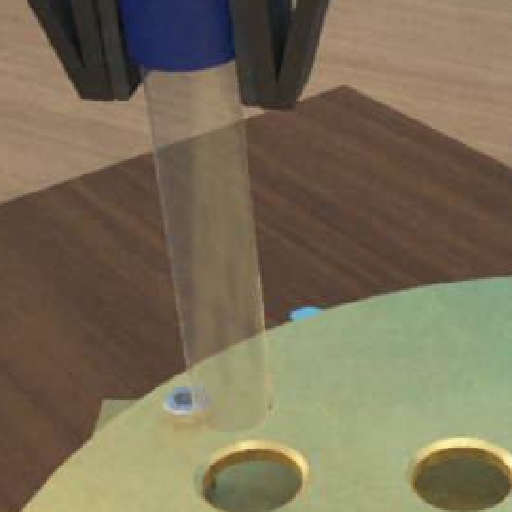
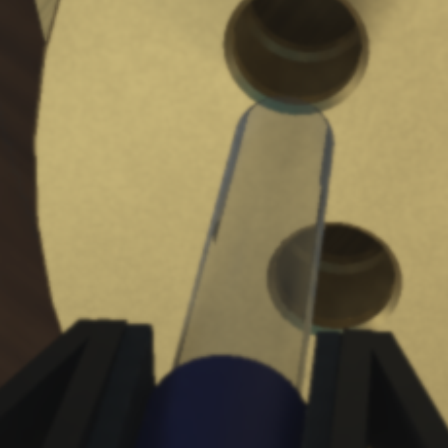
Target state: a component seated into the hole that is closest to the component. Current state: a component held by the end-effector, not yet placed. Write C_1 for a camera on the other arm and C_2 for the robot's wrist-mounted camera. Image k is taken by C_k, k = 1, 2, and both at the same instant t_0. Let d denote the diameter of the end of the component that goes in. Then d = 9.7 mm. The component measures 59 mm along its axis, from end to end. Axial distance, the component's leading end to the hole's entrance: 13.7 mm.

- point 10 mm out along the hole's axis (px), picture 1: (244, 417)
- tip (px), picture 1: (233, 411)
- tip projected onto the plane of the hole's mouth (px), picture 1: (244, 494)
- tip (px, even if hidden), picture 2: (285, 137)
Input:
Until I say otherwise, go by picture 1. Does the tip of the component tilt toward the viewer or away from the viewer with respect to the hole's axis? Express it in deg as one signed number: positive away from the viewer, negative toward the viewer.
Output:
0
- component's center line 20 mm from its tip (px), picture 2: (264, 240)
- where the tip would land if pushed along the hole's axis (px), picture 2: (296, 80)
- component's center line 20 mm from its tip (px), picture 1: (215, 272)
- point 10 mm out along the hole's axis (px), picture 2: (288, 88)
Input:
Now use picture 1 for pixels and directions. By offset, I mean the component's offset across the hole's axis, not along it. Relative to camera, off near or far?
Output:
Near
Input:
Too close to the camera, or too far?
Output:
Too close.
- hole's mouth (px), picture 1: (251, 476)
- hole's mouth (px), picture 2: (296, 48)
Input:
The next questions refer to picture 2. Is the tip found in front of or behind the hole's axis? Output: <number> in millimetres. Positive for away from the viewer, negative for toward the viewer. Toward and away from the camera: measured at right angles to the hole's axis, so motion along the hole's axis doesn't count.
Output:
3.5
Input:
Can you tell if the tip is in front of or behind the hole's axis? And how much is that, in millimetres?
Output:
behind, 3.5 mm
